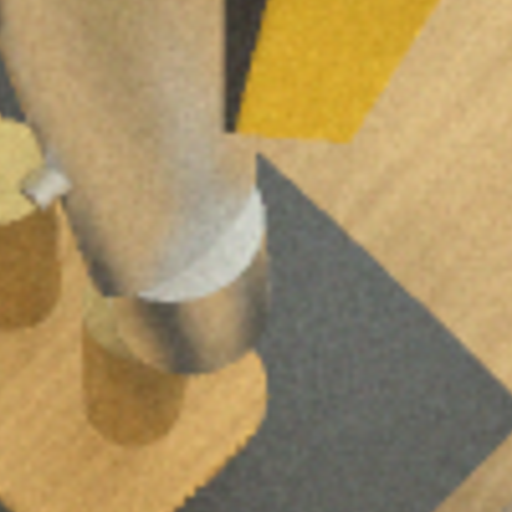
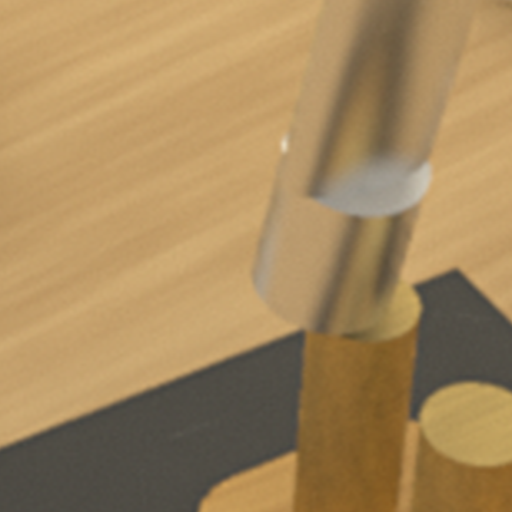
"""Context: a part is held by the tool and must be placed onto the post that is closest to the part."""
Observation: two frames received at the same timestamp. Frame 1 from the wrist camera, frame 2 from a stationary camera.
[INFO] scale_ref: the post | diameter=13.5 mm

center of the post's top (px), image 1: (141, 304)
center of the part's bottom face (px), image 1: (191, 302)
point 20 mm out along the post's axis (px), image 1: (147, 238)
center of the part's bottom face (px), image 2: (322, 281)
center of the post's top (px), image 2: (364, 303)
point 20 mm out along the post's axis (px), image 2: (376, 180)
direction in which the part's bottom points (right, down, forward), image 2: [-0.11, 0.73, 0.67]
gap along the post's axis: 2.0 mm
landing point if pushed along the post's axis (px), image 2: (321, 293)
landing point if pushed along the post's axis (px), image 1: (190, 308)

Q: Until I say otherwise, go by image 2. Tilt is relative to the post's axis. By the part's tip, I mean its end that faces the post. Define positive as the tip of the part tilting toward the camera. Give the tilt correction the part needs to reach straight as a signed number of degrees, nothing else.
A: 4

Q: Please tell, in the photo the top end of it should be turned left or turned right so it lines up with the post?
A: left

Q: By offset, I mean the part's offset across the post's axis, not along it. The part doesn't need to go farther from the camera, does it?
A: No, it doesn't.

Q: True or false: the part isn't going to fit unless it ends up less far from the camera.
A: True
